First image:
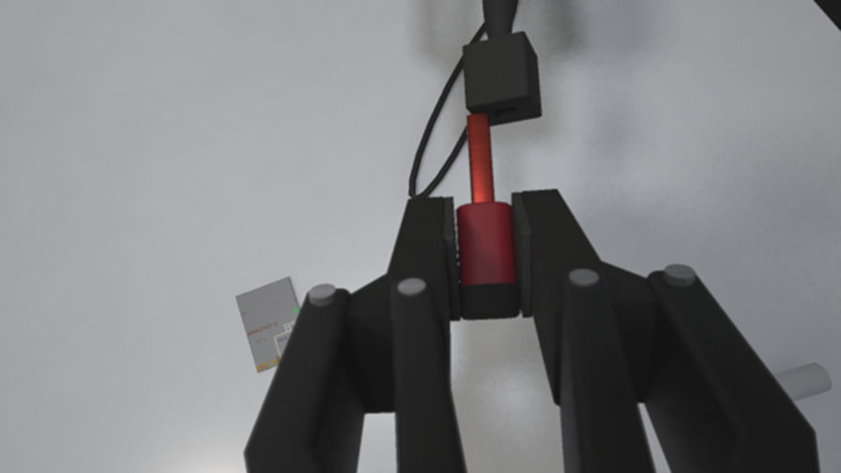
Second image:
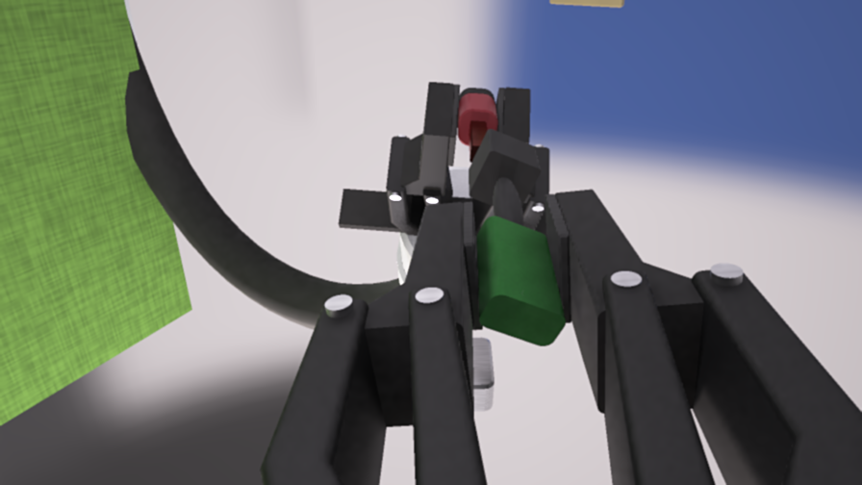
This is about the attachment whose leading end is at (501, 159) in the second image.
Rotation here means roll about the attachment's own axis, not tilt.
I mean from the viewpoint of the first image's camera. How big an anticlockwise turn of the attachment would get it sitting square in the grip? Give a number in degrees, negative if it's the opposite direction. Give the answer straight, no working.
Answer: -29
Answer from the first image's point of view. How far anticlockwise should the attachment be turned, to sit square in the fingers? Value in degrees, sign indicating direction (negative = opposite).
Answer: -29
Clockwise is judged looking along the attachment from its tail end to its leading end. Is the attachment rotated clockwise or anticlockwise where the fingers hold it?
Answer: clockwise
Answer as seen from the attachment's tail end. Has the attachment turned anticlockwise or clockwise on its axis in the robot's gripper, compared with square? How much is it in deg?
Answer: 29 degrees clockwise
